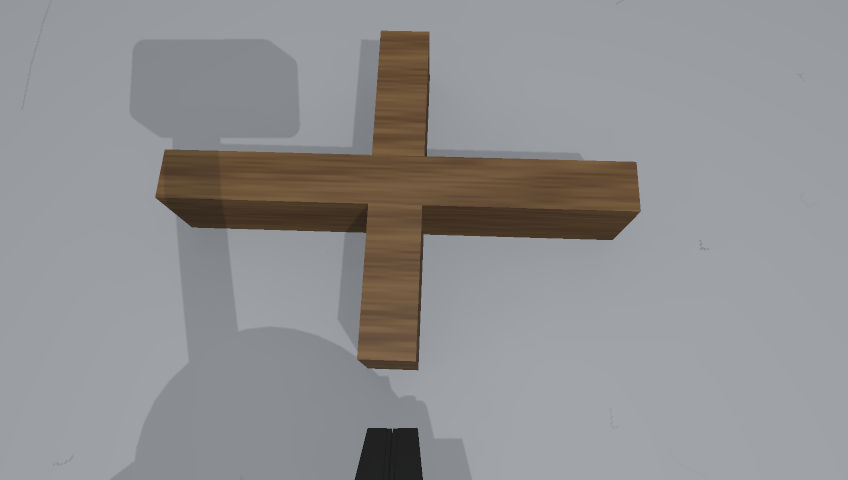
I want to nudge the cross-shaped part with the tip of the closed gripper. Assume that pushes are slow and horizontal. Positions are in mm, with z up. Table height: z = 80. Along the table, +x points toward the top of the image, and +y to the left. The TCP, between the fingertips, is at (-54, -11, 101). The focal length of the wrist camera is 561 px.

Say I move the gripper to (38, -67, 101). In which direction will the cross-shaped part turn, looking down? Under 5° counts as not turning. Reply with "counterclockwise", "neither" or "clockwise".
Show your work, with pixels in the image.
The push goes from (393, 444) to (586, 115).
In the image, it goes mostly up.
The center of mass is at (399, 196). Projected to the push's height, it's at (397, 185).
The push's line passes right of the center of mass.
Pushing up, right of the center of mass, turns it counterclockwise.
Answer: counterclockwise

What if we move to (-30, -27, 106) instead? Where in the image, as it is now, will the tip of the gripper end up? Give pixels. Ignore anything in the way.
(454, 346)

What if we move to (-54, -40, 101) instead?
(511, 444)

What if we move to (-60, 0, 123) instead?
(333, 479)
